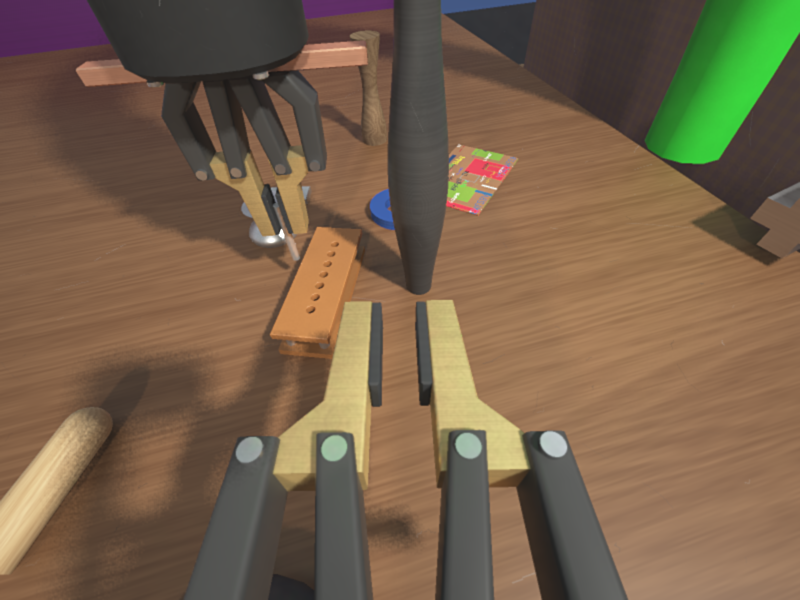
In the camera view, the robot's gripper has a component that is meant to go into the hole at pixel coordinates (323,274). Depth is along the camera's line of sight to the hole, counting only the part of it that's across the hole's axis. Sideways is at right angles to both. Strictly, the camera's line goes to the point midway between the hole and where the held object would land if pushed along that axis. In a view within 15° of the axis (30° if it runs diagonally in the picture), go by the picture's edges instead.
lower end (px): [296, 258]
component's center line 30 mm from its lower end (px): [280, 215]
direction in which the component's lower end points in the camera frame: [0.05, 0.65, 0.76]
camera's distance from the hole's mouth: 20.3 cm
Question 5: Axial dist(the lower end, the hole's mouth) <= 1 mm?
yes
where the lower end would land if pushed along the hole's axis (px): [296, 258]
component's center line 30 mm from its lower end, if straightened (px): [280, 215]
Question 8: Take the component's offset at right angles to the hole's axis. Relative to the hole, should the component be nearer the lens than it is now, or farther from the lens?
Nearer
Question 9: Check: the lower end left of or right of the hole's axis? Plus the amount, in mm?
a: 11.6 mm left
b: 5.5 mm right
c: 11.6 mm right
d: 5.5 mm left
a
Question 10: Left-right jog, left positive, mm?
-11.6 mm
